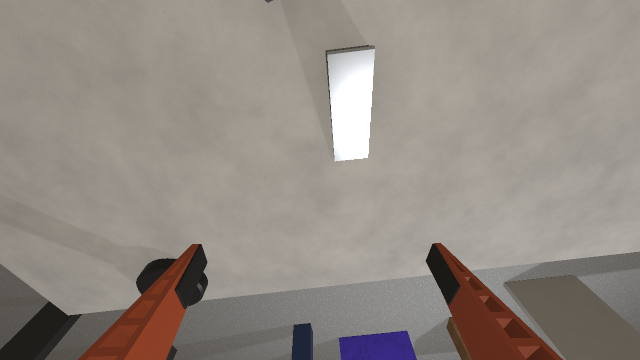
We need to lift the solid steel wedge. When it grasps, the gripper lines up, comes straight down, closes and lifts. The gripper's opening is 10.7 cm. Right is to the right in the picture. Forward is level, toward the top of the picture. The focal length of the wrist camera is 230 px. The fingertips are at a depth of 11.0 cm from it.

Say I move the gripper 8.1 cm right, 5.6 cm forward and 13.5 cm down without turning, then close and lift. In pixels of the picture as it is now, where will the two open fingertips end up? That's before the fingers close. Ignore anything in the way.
[346, 80] and [467, 83]

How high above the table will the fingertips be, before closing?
1.2 cm

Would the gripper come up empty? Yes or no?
Yes

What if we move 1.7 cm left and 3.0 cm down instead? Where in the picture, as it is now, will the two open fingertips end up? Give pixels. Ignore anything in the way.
[195, 213] and [379, 213]

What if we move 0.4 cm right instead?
[214, 253] and [437, 251]
